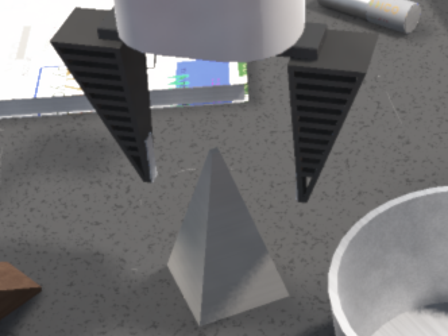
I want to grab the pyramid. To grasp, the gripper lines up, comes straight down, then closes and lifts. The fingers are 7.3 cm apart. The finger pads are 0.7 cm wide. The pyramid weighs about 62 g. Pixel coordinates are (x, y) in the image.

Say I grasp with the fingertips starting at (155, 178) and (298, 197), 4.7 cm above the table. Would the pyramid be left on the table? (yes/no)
yes
